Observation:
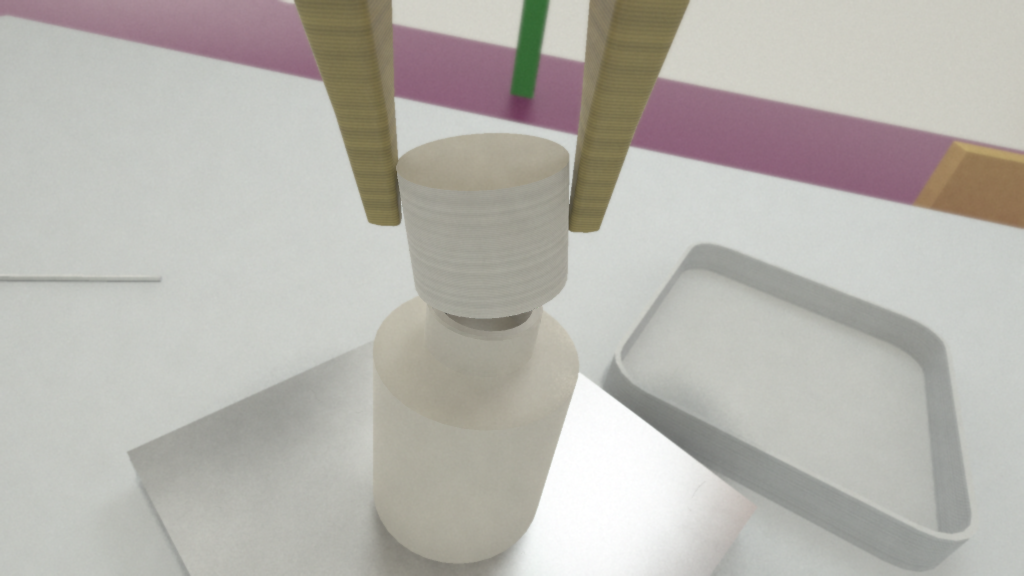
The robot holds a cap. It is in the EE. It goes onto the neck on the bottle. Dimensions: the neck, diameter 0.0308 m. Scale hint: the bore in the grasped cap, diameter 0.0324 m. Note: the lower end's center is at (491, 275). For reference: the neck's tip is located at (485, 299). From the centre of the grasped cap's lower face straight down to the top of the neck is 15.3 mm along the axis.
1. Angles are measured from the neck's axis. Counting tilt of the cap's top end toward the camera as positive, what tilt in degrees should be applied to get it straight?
3°
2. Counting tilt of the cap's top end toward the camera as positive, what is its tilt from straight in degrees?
-3°
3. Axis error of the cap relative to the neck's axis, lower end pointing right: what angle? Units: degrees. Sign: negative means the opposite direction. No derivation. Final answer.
11
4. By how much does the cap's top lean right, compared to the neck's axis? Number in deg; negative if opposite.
-11
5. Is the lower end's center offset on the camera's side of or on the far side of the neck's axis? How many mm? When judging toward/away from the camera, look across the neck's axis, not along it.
11 mm to the camera's side
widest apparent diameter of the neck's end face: 112 px
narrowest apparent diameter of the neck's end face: 67 px
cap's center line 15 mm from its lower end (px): (487, 215)
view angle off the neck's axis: 53 deg
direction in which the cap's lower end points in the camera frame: [0.04, 0.85, 0.53]
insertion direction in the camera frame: [-0.15, 0.80, 0.58]
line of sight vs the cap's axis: 59 deg
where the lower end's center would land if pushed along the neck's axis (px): (483, 325)
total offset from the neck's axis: 11 mm
